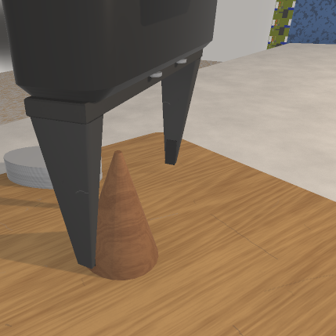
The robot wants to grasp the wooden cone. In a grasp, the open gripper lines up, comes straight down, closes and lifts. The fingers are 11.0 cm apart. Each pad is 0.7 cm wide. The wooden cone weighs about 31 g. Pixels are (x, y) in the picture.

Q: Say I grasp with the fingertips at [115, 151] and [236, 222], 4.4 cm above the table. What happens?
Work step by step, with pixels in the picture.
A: Way in: clear.
Between the pads: nothing. They close 1.9 cm to the side of it.
Answer: The fingers miss it, and close on air.
